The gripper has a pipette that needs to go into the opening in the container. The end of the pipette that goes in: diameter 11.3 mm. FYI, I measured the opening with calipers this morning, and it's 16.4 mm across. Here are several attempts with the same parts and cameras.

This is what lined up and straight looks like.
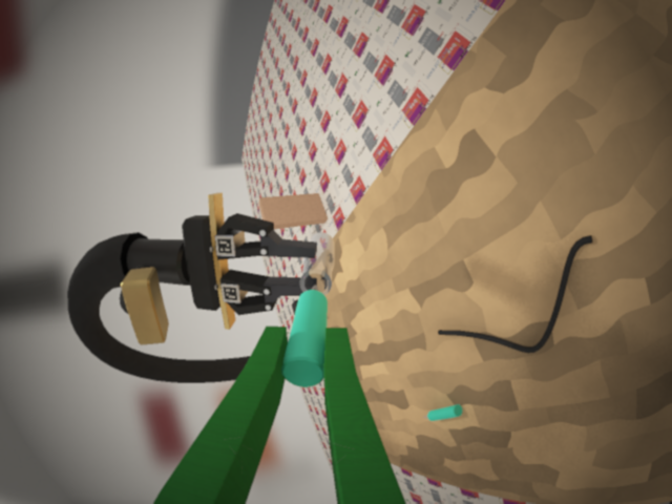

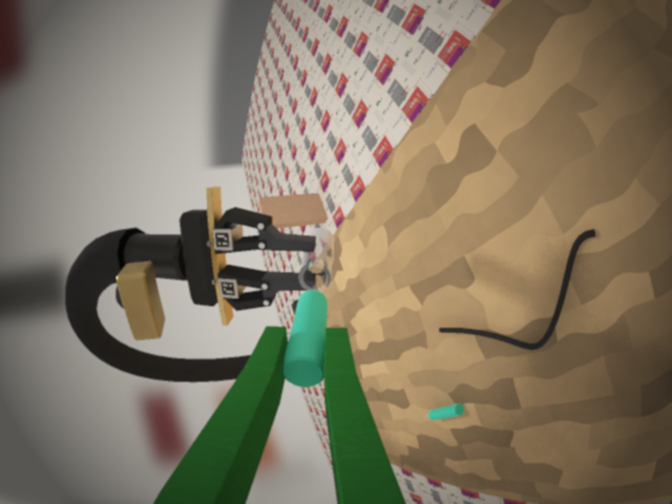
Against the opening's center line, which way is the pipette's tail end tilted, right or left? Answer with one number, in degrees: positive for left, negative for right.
0
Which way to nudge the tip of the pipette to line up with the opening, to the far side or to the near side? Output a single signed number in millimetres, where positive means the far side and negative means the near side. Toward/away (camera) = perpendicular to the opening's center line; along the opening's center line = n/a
-5.7
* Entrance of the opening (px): (314, 277)
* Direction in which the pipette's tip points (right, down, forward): [0.00, -0.27, 0.96]

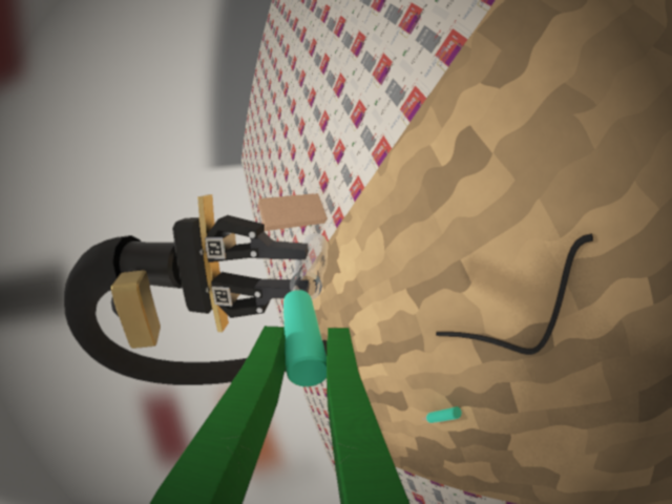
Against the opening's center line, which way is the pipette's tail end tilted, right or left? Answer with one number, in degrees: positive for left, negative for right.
-10
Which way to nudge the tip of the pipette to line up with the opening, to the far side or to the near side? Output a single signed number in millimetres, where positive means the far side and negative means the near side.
-2.2
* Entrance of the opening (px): (305, 286)
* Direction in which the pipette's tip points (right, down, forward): [-0.18, -0.27, 0.95]

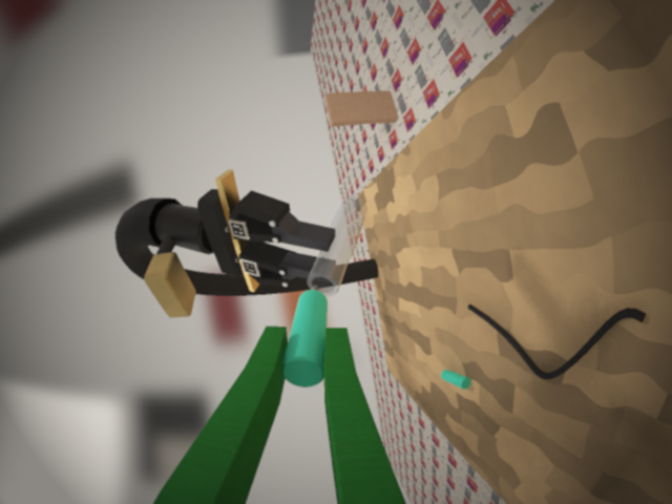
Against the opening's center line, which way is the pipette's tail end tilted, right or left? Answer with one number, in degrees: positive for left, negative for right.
-7
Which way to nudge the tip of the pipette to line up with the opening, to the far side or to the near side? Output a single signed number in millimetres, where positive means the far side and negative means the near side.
-3.4
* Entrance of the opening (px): (322, 285)
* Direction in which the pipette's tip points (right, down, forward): [0.00, -0.27, 0.96]

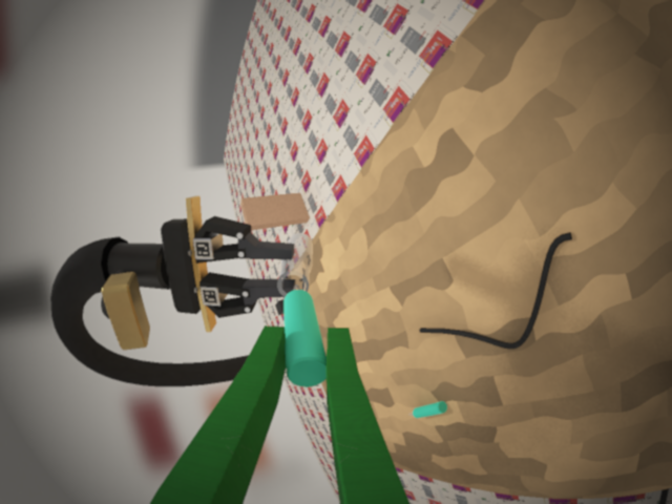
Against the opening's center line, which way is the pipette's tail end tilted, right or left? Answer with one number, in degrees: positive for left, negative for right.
-6
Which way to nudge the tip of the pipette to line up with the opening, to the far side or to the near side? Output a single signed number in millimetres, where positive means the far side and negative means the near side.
+2.3
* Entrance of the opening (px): (292, 285)
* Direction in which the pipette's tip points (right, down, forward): [-0.17, -0.28, 0.95]

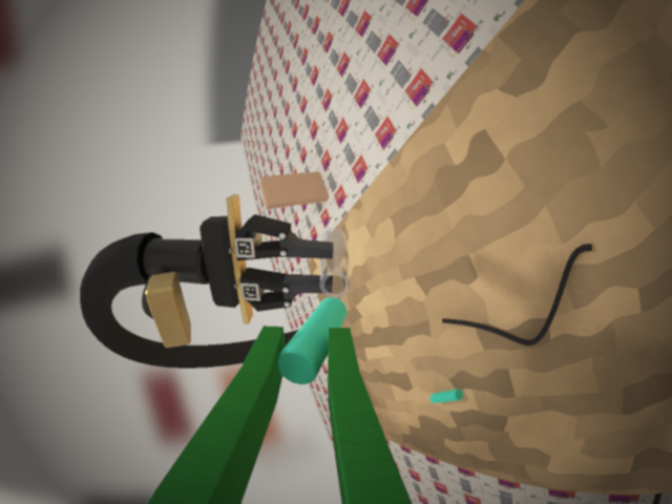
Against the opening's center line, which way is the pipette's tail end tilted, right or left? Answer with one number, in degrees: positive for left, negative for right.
+13
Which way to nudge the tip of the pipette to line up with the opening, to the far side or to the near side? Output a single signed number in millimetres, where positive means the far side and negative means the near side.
+0.1
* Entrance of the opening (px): (334, 285)
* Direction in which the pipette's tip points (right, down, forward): [0.24, -0.16, 0.96]

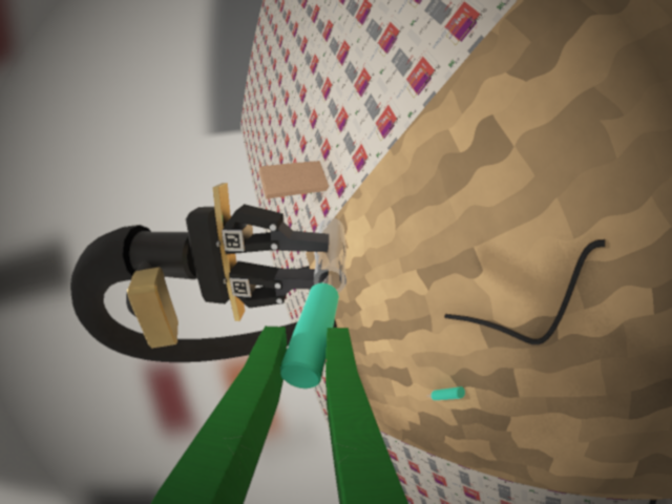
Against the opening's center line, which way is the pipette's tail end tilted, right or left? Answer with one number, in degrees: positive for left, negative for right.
+8
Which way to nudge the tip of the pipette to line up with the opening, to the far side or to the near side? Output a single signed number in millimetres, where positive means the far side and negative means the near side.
+4.7
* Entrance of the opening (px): (330, 281)
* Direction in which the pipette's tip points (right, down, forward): [0.14, -0.39, 0.91]
